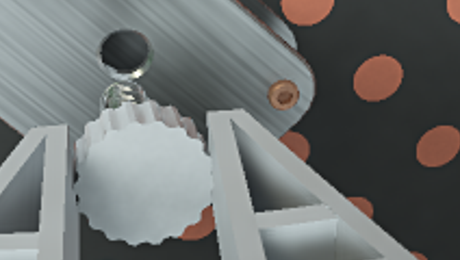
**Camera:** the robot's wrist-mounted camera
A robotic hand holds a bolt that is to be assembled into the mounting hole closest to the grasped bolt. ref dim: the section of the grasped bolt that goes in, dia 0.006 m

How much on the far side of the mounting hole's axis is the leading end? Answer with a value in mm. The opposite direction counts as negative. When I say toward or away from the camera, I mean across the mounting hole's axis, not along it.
+1

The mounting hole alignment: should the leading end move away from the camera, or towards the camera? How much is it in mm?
1 mm towards

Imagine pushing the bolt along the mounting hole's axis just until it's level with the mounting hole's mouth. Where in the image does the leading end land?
(119, 64)

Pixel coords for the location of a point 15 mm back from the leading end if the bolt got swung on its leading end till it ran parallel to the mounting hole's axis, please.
(132, 168)

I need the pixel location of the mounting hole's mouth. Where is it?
(125, 54)

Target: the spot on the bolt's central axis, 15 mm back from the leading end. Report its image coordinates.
(136, 152)

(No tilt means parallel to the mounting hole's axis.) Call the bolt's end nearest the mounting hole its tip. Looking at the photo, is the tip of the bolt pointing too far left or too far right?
It's pointing too far left.

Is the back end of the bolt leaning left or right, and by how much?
Right, 3°

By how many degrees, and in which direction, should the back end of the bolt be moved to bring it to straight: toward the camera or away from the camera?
8°, away from the camera

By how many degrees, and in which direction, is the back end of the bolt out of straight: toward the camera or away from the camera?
8°, toward the camera

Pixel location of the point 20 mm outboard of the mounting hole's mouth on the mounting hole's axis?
(136, 132)

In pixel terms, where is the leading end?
(123, 101)
